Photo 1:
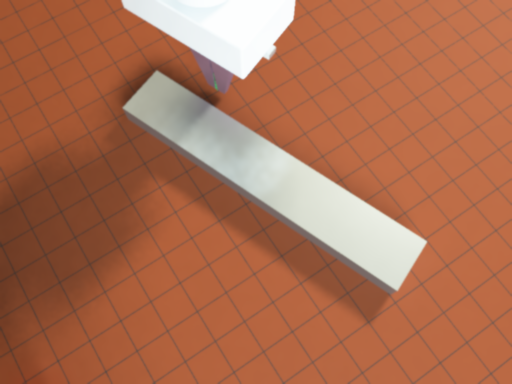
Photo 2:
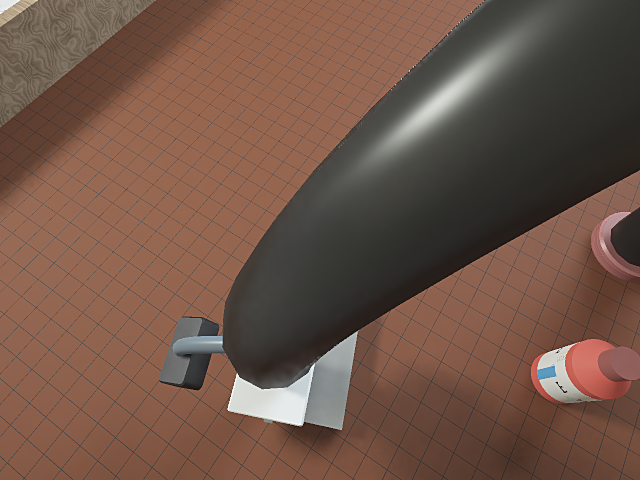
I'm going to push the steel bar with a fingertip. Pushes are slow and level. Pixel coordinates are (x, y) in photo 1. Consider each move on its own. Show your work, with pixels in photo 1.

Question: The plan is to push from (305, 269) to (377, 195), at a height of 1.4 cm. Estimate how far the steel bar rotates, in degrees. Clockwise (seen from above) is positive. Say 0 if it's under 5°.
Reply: Center of mass: (266, 175)
Looking along the push, its line passes 7.4 cm right of the center of mass.
Pushing on the right turns it counterclockwise.
Answer: -23

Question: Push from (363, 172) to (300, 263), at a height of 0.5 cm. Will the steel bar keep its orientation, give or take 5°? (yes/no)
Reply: Center of mass: (266, 175)
Looking along the push, its line passes 6.1 cm left of the center of mass.
Pushing on the left turns it clockwise.
Answer: no

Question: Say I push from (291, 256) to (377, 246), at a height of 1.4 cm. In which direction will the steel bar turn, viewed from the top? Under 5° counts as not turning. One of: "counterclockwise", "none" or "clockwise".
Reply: Center of mass: (266, 175)
Looking along the push, its line passes 6.9 cm right of the center of mass.
Pushing on the right turns it counterclockwise.
Answer: counterclockwise
